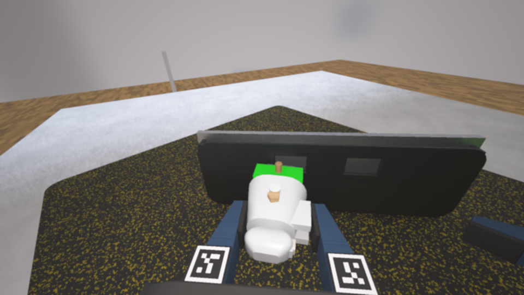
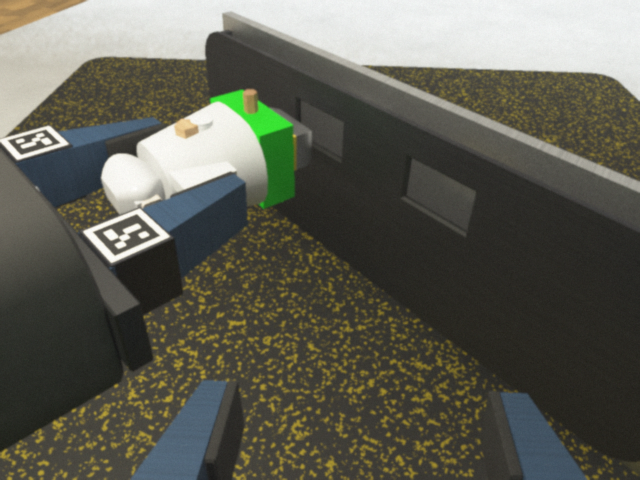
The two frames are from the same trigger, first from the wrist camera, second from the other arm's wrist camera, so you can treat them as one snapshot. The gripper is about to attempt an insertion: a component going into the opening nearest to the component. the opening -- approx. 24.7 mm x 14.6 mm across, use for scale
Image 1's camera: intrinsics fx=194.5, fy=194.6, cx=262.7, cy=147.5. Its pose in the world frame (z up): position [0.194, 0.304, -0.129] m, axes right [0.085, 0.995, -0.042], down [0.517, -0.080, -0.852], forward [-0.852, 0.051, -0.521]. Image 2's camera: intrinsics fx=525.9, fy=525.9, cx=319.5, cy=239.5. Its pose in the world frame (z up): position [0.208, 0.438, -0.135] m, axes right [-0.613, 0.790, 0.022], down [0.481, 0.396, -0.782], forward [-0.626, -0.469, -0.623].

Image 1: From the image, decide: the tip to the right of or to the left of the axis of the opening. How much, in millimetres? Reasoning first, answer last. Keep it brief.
Tip at [280, 170], opening at [290, 164]
Gap along the axis ≈ 4.5 mm
Pushed straight in, it lands at [281, 167]
Its miss has a component of 9.3 px to the left
Scale that way ≈ 1.25 px/mm
Offset = 9.3 / 1.25 = 7.4 mm
Answer: 7.4 mm left
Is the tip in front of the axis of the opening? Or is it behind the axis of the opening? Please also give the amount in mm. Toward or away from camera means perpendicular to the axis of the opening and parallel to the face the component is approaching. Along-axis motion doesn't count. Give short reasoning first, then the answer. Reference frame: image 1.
Image 1: tip at [280, 170], opening at [290, 164]
Image 2: tip at [295, 133], opening at [318, 129]
Let g be the gap along the axis, d the offset away from image 1's camera, and s the offset to the right in image 1
s ≈ -7.4 mm
In image 1 it looks 5.1 mm out along the axis: 0.59 g + 0.81 d + 0.03 s = 5.1
In image 2 it looks -1.4 mm across the axis (down is positive): 0.83 d + 0.56 s = -1.4
Solving: g = 4.5 mm, d = 3.3 mm
Answer: 3.3 mm behind
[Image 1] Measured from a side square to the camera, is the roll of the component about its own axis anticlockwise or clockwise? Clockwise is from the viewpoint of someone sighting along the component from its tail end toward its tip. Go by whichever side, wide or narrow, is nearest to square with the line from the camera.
anticlockwise
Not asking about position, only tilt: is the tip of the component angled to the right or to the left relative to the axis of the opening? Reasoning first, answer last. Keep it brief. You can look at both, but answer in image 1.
Tip at [280, 170]
50 mm back along its center line: [271, 225]
If it were straight, that would be at [277, 224]
The difference has a component of 5.8 px to the left
At about 1.73 px/mm, that's 5.8 / 1.73 = 3.4 mm
Its tail end leans asin(3.4 / 50) = 4° that way, so its tip points to the right
Answer: right
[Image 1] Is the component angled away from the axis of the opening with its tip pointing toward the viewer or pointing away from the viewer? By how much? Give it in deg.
1° toward
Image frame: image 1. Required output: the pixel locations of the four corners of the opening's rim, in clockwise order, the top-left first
[275, 156], [306, 157], [305, 172], [275, 170]
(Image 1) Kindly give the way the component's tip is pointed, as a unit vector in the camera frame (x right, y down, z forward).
[0.18, -0.54, 0.82]
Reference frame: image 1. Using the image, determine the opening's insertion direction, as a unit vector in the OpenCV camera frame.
[0.12, -0.52, 0.84]
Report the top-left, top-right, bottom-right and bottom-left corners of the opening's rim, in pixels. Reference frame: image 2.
[296, 99], [341, 122], [340, 160], [296, 135]
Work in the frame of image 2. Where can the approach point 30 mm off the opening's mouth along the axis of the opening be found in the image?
[249, 154]
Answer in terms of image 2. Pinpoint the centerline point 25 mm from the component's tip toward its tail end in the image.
[236, 153]
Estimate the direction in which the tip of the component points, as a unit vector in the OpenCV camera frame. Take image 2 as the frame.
[0.80, -0.37, 0.47]
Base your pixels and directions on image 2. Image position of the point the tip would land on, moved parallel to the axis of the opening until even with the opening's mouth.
[305, 130]
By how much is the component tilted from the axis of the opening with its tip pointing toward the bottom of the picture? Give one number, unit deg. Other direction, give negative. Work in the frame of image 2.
1
